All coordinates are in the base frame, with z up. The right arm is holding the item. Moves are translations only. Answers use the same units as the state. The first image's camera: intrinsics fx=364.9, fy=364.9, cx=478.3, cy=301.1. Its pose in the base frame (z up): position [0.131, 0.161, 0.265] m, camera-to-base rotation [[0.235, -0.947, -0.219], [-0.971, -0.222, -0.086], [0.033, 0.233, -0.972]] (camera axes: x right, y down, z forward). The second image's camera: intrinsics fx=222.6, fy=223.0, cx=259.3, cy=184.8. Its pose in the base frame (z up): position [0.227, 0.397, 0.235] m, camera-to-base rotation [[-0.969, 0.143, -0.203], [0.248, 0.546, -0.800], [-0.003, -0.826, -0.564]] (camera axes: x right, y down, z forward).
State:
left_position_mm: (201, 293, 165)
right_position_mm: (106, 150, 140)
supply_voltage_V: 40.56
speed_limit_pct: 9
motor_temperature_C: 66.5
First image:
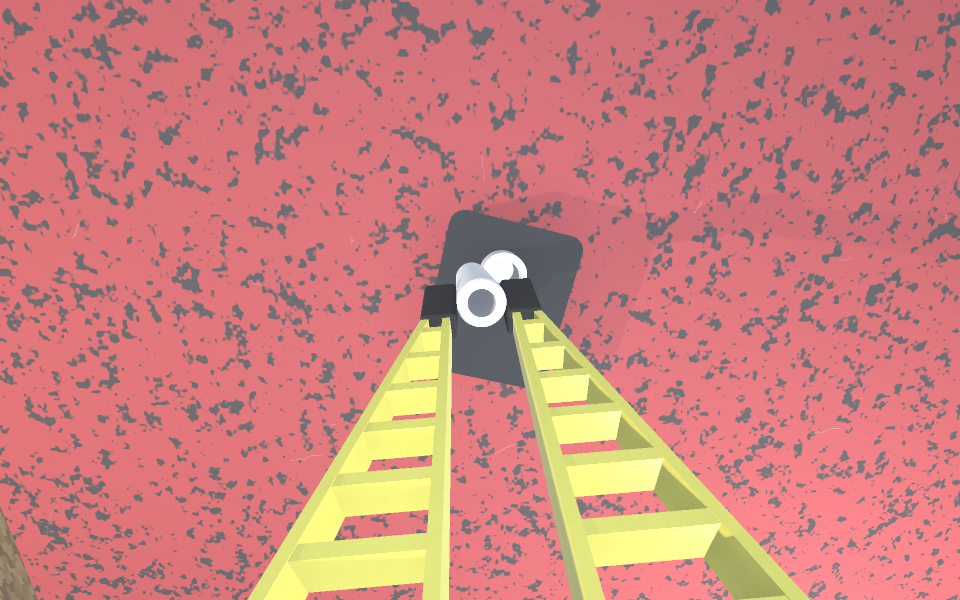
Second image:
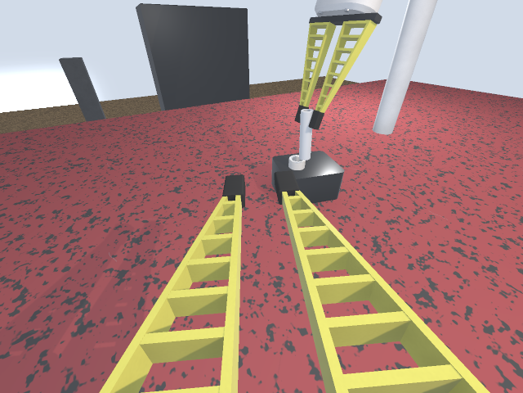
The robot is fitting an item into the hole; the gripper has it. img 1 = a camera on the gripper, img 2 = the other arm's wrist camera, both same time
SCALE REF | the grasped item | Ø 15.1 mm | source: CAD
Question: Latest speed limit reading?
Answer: 9%
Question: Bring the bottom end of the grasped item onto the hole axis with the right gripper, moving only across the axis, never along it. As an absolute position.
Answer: (109, 134, 140)
